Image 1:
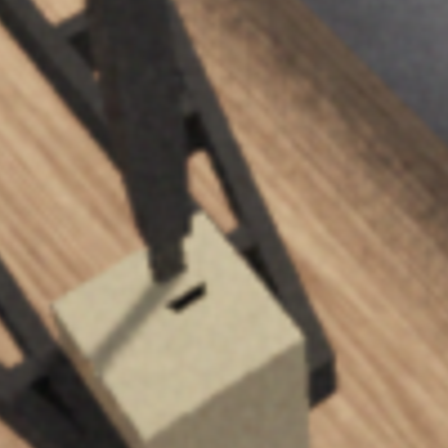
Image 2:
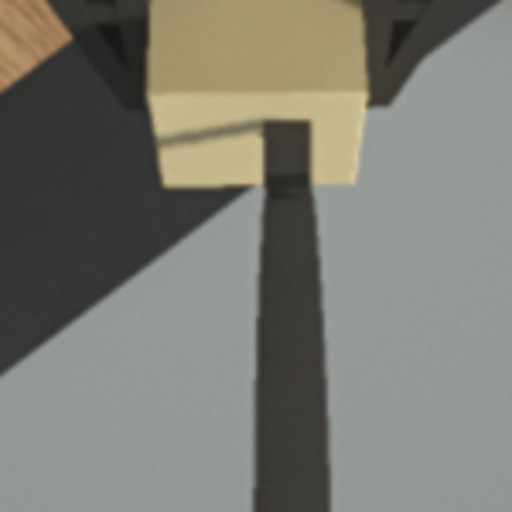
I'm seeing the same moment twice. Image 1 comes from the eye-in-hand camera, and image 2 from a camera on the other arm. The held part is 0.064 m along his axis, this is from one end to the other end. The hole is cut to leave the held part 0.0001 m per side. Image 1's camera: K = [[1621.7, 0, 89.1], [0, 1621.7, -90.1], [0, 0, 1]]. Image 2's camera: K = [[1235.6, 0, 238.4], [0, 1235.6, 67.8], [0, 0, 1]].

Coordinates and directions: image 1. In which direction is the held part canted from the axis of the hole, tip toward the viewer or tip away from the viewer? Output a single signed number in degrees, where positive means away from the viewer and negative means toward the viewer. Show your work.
If it were straight, the held part would be seen about 31° from end-on
It's seen about 29° from end-on
Its back end leans 31 - 29 = 2° toward the viewer, so its tip points away from the viewer
So: 2
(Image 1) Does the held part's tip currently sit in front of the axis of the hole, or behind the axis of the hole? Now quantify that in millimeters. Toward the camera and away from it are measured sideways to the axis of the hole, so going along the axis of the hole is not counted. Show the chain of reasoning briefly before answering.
Image 1: tip at (171, 274), hole at (188, 298)
Image 2: tip at (287, 122), hole at (285, 137)
Let g be the gap along the axis, d the offset away from image 1's camera, and s the offset to the right in image 1
s ≈ -1.3 mm
In image 1 it looks 2.7 mm out along the axis: 0.5 g + 0.87 d + 0.01 s = 2.7
In image 2 it looks -1.4 mm out along the axis: 0.89 g - 0.41 d + 0.21 s = -1.4
Solving: g = 0.1 mm, d = 3.0 mm
So: 3.0 mm behind
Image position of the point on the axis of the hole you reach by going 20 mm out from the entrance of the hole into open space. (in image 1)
(171, 192)
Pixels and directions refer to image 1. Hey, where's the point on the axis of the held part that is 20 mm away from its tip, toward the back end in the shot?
(154, 173)
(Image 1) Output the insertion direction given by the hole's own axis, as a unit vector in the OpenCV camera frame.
[0.13, 0.68, 0.72]
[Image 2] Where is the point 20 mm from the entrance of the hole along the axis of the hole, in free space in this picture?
(291, 343)
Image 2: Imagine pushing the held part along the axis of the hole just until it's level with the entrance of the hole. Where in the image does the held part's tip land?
(287, 120)
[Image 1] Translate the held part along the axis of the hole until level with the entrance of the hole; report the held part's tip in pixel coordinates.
(171, 275)
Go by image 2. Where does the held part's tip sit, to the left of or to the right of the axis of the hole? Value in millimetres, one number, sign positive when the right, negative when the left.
0.2
